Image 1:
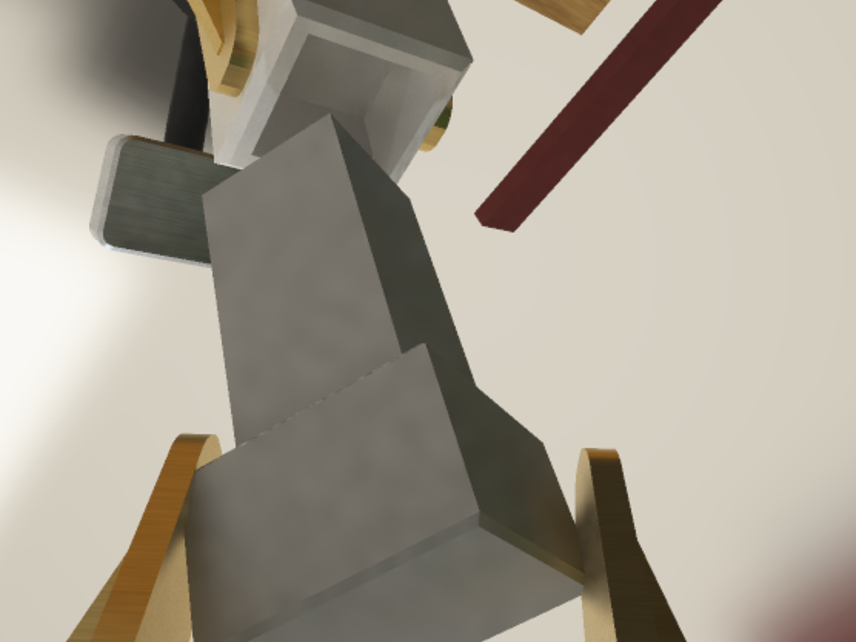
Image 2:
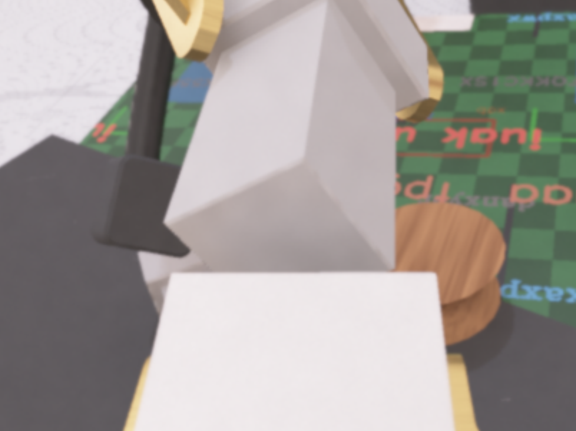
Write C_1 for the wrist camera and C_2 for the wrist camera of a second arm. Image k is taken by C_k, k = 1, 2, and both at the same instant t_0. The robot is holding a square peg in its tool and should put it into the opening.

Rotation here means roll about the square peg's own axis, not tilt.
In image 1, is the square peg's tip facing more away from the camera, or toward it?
Away
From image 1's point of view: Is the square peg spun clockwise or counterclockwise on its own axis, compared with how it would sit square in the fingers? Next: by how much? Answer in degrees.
Counterclockwise, 29.6 degrees
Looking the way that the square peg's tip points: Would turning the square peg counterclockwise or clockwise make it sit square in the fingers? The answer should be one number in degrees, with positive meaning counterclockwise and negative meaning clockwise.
-29.6
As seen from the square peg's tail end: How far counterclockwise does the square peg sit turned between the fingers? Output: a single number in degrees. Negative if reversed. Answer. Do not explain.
29.6
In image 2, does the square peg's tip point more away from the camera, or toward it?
Toward
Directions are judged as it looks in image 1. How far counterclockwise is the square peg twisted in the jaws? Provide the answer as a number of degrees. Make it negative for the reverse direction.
29.6
